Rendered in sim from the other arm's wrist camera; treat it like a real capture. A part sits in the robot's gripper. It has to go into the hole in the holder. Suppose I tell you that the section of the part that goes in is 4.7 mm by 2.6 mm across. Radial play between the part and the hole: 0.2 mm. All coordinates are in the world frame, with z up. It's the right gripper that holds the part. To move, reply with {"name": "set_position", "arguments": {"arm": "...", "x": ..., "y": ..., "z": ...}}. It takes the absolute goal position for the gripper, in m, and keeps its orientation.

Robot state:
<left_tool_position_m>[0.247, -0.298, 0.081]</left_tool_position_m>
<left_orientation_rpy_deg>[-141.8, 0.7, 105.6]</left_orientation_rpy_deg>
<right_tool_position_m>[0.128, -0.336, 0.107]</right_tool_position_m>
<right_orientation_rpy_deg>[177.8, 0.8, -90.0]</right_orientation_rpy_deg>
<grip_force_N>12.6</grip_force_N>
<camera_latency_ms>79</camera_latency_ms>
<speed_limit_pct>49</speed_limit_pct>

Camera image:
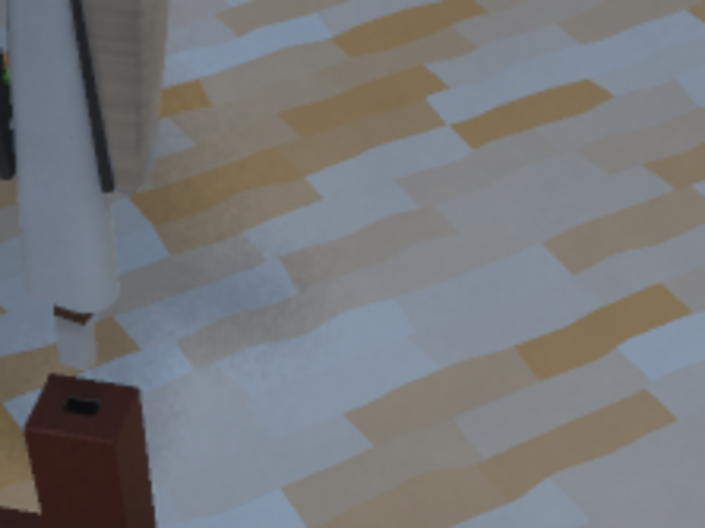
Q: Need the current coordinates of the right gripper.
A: [0.128, -0.336, 0.107]

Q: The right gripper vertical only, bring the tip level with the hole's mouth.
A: {"name": "set_position", "arguments": {"arm": "right", "x": 0.128, "y": -0.336, "z": 0.095}}
